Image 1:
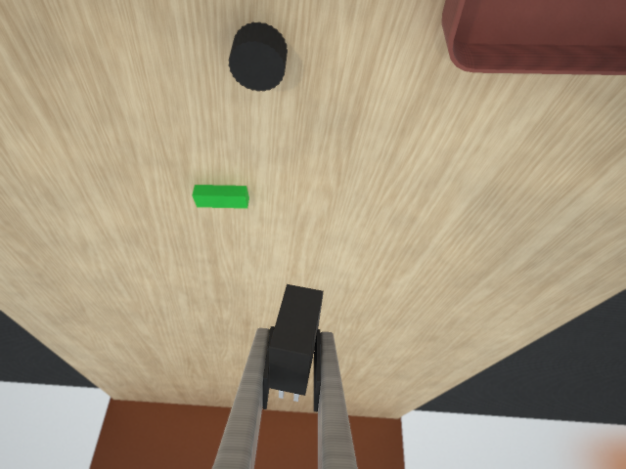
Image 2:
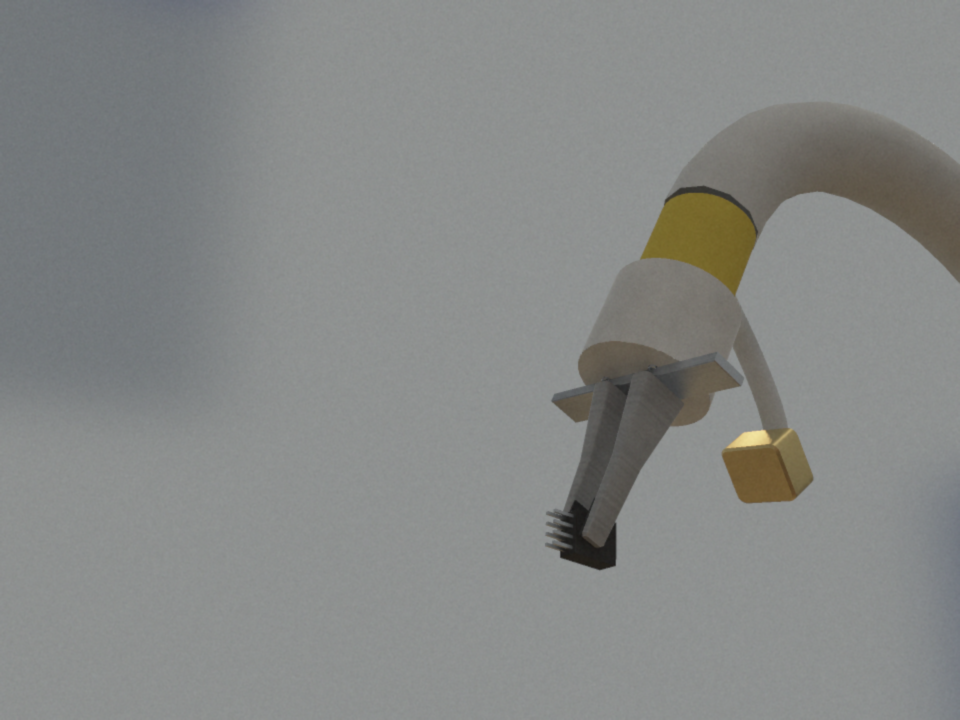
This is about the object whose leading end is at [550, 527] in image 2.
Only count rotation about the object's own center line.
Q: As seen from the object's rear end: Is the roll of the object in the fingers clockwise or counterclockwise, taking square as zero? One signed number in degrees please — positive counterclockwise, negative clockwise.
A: -9

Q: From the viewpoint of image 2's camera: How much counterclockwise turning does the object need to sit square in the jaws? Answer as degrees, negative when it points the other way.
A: -9

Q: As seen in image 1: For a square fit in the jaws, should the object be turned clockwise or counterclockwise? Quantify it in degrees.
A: Counterclockwise, 9 degrees

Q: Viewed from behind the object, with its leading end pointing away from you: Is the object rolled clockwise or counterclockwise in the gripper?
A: Clockwise
